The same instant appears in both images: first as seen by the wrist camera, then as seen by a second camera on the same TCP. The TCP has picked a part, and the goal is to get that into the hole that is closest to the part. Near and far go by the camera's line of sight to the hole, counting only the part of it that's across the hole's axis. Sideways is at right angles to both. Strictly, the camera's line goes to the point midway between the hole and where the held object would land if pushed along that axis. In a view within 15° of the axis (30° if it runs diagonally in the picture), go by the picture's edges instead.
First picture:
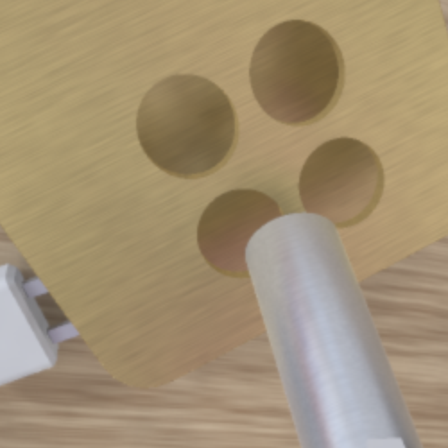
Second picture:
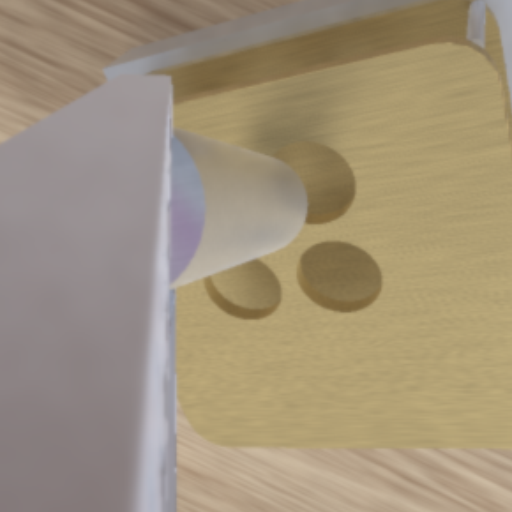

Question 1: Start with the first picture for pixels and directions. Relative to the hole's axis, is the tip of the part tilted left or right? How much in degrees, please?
0°

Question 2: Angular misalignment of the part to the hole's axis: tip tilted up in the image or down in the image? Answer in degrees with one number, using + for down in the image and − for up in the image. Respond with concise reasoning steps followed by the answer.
Tip at [292, 247]
50 mm back along its center line: [339, 384]
If it were straight, that would be at [345, 310]
The difference has a component of 84.6 px down in the image
At about 3.45 px/mm, that's 84.6 / 3.45 = 24.5 mm
Its back end leans asin(24.5 / 50) = 29° that way, so its tip points up in the image
=> -29
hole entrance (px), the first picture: [243, 234]
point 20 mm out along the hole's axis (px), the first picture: [257, 254]
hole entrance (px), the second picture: [309, 184]
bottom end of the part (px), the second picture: [259, 204]
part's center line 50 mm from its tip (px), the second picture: [211, 206]
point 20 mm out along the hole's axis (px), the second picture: [294, 215]
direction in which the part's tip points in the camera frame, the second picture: [0.24, -0.04, 0.97]
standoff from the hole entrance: 17.9 mm
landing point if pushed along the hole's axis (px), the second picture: [274, 177]
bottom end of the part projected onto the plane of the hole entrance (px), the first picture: [278, 231]
